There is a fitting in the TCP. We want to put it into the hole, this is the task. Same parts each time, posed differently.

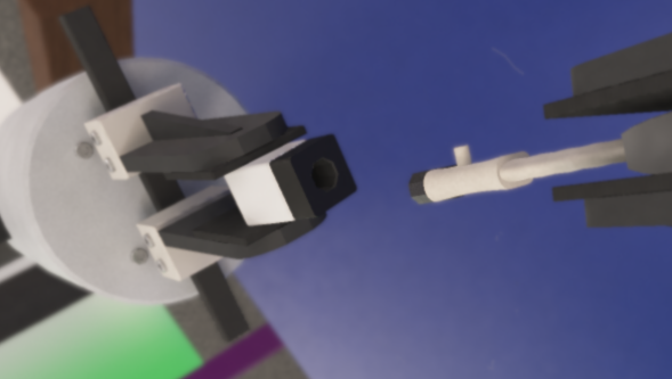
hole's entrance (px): [324, 174]
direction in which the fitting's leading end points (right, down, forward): [-0.71, 0.09, 0.70]

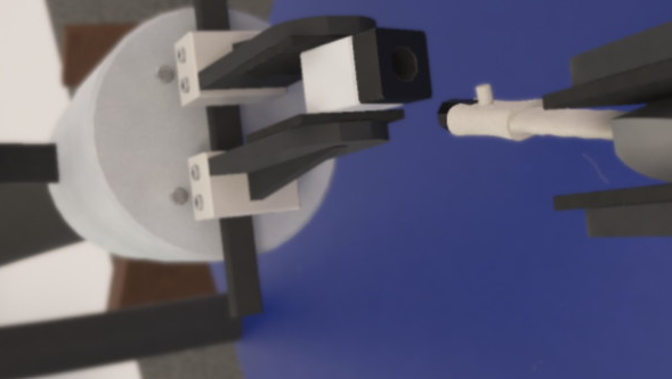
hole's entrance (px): [404, 63]
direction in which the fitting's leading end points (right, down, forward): [-0.57, -0.14, 0.81]
